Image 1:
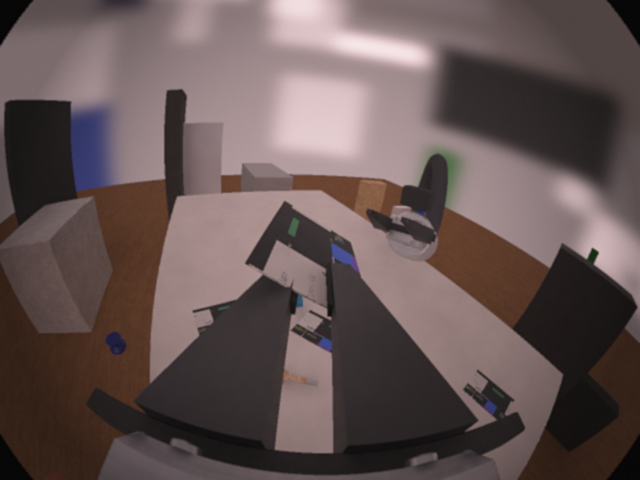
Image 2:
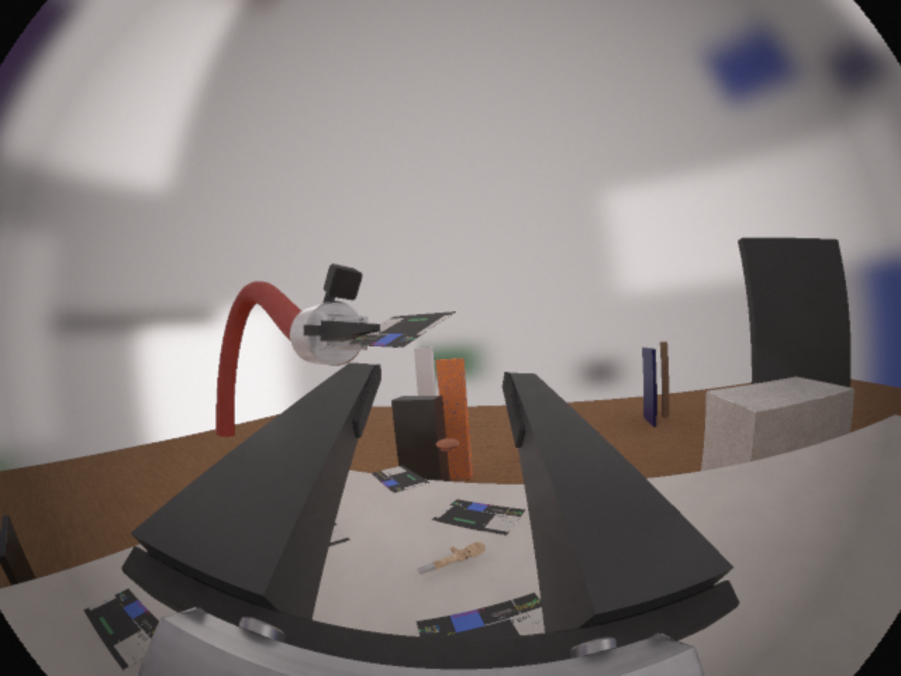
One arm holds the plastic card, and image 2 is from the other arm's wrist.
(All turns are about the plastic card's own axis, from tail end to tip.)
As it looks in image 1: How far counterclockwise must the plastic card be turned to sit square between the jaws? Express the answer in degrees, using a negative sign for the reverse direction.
+30

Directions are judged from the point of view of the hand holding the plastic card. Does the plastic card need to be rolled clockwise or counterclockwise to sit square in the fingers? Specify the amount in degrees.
counterclockwise, 30°

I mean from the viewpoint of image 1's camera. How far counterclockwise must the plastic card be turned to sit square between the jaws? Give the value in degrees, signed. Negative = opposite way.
+30

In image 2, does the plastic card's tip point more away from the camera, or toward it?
toward
